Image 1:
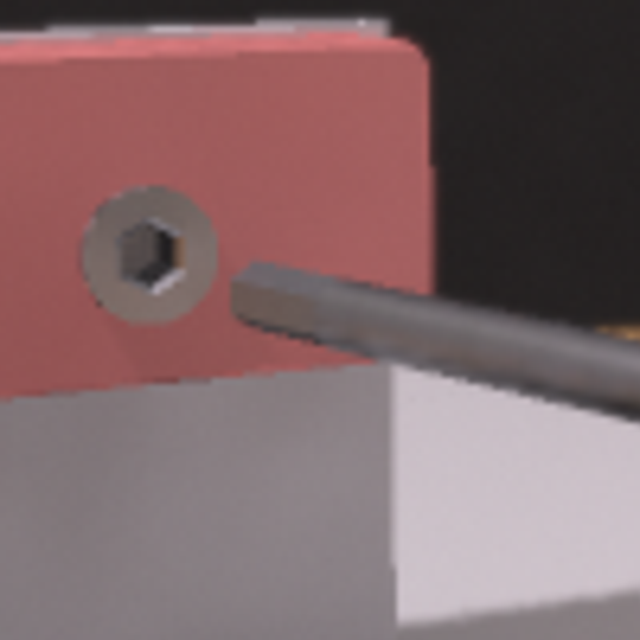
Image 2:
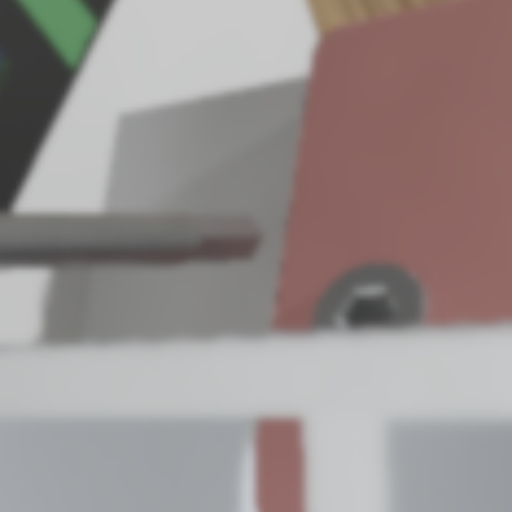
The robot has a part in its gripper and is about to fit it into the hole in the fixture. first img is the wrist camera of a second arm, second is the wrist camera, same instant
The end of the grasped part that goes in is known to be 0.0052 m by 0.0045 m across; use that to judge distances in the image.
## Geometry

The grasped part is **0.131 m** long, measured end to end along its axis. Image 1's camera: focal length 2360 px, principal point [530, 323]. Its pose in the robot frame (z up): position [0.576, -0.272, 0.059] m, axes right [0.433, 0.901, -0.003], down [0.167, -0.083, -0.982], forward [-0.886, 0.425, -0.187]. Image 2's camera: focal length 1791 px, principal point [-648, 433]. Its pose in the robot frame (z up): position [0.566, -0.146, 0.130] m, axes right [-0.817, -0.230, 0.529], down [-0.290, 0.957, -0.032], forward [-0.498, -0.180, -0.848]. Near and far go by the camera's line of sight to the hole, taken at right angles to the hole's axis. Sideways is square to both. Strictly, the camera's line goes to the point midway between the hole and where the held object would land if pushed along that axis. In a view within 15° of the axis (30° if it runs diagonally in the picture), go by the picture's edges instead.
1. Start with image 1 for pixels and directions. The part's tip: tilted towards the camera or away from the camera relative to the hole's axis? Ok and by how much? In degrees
towards, 19 degrees

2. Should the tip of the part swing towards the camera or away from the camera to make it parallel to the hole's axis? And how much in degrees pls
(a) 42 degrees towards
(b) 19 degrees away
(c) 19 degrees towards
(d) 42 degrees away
b
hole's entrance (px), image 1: [151, 256]
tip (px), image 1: [251, 293]
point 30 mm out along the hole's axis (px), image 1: [274, 315]
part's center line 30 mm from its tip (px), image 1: [547, 361]
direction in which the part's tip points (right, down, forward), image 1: [-0.72, -0.15, 0.68]
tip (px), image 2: [240, 237]
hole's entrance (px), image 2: [366, 313]
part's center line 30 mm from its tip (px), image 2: [35, 240]
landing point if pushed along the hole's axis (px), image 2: [371, 316]
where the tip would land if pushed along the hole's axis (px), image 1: [156, 248]
